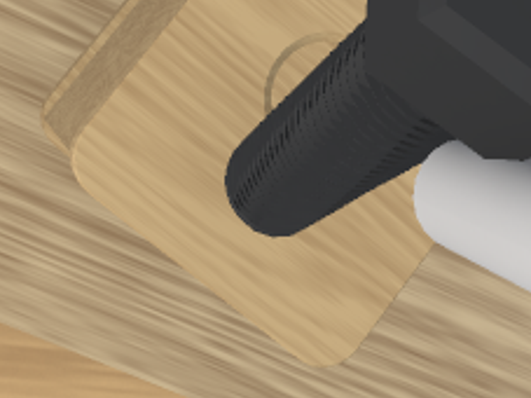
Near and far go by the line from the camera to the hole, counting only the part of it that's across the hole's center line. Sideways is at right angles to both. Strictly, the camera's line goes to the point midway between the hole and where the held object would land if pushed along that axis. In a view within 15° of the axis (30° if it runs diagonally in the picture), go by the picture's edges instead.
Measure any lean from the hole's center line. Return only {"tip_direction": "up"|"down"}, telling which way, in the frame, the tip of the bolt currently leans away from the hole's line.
{"tip_direction": "down"}
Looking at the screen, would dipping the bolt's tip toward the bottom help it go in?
No
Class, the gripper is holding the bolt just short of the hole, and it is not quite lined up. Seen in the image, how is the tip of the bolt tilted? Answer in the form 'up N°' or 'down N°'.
down 17°
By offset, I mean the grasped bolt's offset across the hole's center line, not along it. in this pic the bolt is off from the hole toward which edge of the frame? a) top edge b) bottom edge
b
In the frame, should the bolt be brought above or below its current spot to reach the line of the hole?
Above
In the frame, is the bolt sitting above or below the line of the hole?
Below
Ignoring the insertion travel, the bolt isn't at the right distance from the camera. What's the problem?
It's too close to the camera.
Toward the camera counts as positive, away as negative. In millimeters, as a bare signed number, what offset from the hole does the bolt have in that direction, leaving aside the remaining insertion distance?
6.7
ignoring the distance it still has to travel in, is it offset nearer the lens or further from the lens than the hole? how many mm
nearer the lens, 6.7 mm
